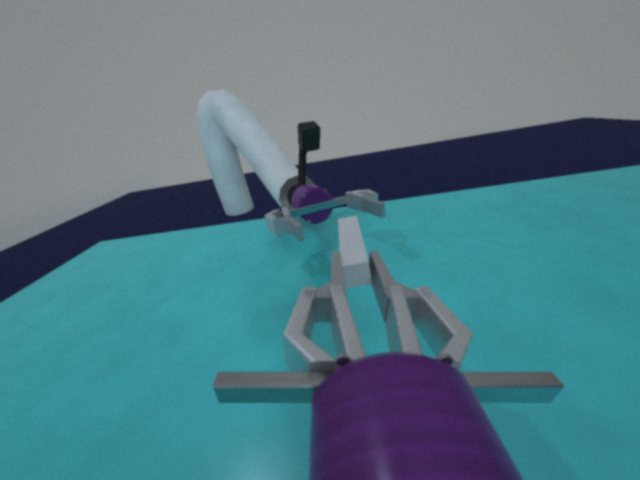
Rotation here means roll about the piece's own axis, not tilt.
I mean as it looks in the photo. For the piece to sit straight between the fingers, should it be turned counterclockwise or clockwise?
clockwise

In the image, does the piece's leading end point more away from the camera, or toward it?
away
